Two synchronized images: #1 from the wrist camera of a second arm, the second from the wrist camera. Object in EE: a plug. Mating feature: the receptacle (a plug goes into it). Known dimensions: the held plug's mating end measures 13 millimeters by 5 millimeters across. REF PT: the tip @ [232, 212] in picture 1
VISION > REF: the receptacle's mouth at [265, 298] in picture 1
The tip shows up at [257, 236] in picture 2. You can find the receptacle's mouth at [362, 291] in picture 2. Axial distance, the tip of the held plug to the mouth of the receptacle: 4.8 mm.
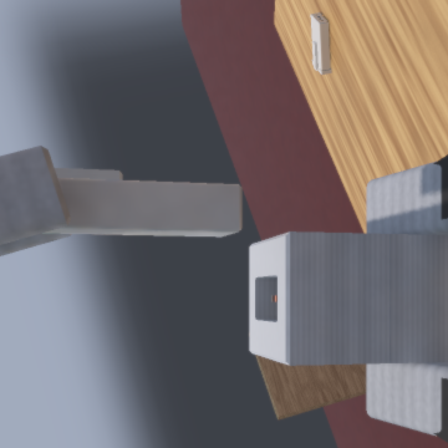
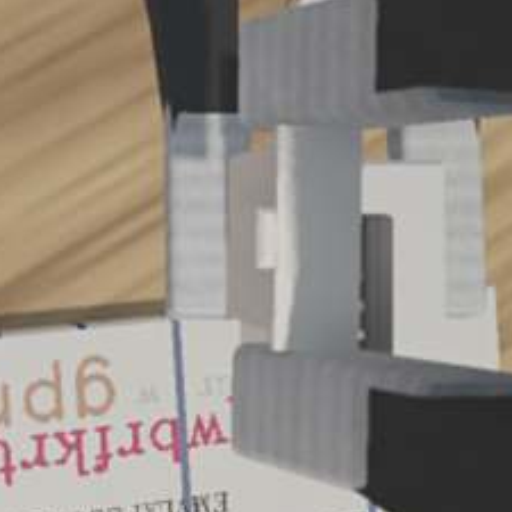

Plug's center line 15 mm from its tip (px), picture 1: [93, 208]
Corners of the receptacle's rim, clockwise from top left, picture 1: [255, 277], [277, 274], [277, 322], [255, 319]
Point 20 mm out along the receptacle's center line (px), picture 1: [90, 298]
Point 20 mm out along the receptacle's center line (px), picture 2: [422, 302]
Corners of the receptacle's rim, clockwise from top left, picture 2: [331, 212], [393, 213], [394, 370], [331, 371]
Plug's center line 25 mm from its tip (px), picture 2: [314, 238]
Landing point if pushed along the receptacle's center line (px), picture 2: [249, 236]
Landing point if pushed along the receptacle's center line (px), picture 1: [273, 213]
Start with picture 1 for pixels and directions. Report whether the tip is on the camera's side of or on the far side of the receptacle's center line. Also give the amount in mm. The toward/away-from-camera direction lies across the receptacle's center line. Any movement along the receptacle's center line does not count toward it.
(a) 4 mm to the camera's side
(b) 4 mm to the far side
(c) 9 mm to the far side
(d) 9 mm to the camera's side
a
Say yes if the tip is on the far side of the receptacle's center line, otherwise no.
No
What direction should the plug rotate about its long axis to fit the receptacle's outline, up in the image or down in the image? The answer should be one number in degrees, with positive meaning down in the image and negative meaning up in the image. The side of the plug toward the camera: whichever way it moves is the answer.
-1.4
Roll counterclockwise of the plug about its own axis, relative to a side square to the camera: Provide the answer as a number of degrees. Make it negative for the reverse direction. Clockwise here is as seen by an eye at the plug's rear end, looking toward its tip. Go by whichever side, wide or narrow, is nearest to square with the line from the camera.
+4.3
